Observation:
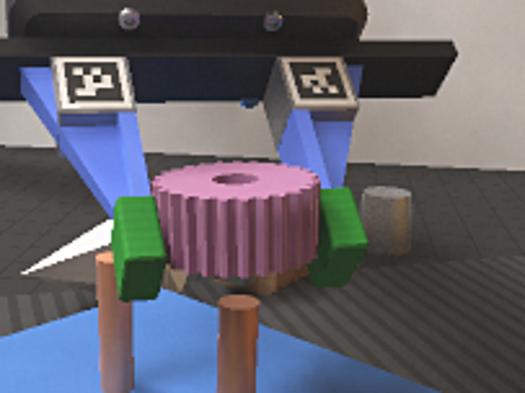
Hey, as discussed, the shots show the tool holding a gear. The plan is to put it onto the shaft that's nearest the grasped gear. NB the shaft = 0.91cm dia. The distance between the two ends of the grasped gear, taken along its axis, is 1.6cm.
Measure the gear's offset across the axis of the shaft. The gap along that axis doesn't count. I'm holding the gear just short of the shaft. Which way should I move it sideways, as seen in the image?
Right.
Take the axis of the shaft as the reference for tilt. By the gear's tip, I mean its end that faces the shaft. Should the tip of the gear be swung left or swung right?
It should be swung left.
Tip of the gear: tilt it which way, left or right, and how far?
3° to the left
